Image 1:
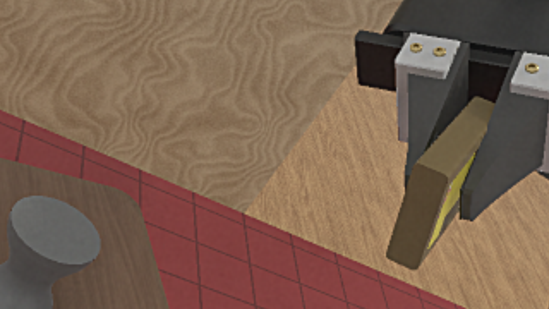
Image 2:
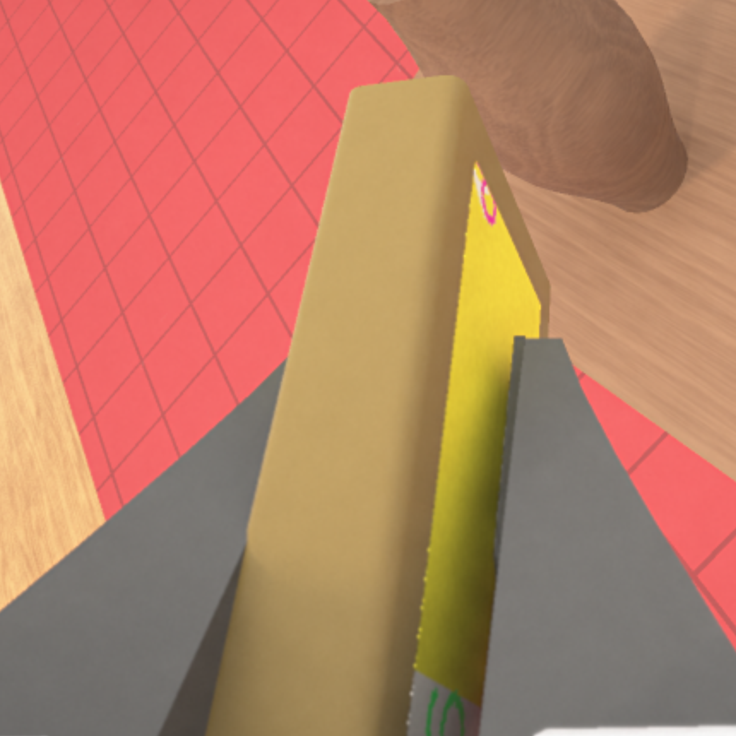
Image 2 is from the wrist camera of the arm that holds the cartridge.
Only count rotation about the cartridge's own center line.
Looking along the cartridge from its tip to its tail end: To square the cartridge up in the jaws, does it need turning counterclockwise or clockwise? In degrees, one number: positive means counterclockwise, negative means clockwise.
11
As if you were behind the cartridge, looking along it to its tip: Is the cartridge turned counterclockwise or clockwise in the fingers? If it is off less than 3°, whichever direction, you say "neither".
counterclockwise
